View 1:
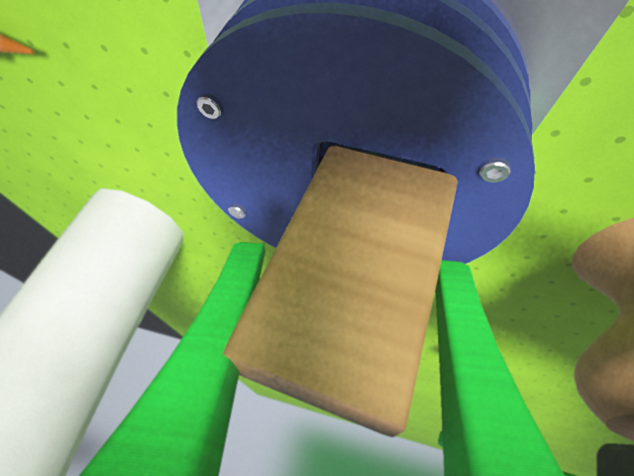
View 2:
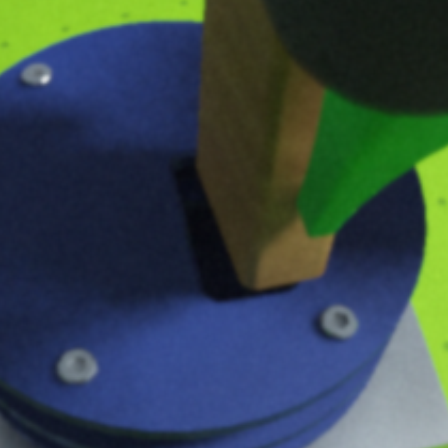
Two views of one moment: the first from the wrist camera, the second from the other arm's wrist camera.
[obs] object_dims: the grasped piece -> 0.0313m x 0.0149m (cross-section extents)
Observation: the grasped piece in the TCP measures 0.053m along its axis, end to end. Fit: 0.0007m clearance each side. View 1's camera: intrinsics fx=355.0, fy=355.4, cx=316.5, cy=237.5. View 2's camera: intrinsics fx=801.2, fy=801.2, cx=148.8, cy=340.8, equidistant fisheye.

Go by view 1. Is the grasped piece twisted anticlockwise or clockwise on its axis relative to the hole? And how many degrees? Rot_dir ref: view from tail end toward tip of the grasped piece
Anticlockwise, 3°

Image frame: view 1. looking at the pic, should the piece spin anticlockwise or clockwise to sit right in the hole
clockwise

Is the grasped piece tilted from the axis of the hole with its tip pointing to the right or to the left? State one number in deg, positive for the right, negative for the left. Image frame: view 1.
+5

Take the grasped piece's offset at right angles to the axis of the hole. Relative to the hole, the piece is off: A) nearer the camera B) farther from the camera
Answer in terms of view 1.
A

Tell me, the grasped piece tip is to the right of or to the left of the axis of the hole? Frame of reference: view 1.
Right

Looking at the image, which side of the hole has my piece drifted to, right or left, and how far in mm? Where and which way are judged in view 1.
Right, 3 mm

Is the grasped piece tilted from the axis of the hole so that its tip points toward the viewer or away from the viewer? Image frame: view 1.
Away
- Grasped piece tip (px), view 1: (386, 182)
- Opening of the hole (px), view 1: (375, 178)
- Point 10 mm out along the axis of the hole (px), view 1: (367, 208)
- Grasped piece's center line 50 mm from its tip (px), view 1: (314, 381)
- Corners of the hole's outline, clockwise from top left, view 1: (316, 141), (448, 172), (428, 212), (314, 184)
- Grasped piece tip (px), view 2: (257, 214)
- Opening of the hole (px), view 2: (232, 216)
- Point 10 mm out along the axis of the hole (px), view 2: (235, 182)
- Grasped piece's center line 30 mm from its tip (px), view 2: (275, 80)
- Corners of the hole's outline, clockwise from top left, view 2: (170, 155), (253, 144), (299, 285), (207, 300)
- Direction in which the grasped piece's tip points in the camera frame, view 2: [0.01, 0.54, 0.84]
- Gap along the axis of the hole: 4 mm
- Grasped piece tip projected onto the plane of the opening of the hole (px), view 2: (256, 226)
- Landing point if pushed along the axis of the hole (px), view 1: (388, 171)

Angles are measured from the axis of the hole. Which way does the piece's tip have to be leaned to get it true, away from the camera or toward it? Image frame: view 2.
Away

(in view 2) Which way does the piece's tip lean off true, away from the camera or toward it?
Toward
